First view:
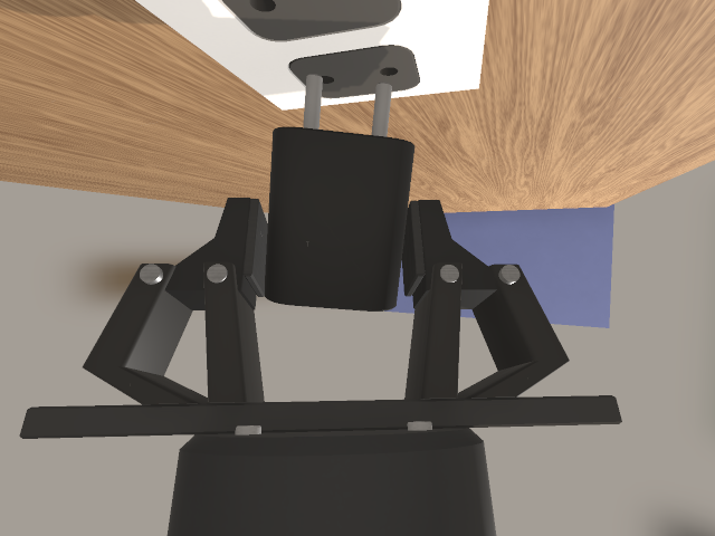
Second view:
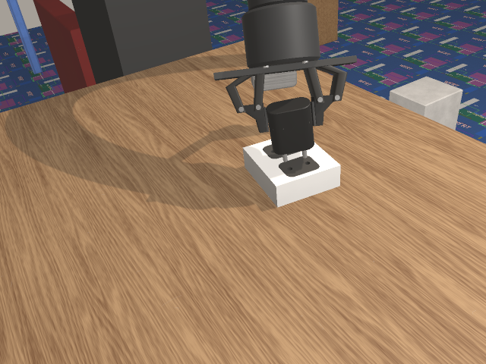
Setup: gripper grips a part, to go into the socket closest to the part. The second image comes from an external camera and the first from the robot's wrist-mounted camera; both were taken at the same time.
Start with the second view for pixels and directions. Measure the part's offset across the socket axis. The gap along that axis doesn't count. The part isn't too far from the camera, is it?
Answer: Yes, it is.

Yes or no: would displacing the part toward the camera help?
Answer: Yes

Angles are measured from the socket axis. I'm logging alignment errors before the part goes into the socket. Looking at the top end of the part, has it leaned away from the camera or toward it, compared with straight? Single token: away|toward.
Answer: toward

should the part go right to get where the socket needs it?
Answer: yes

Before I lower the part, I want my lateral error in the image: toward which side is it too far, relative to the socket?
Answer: The left.

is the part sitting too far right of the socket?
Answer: no

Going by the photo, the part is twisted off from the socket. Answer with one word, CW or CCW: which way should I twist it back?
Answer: CCW

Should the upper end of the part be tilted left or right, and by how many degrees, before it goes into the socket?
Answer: Right, 4 degrees
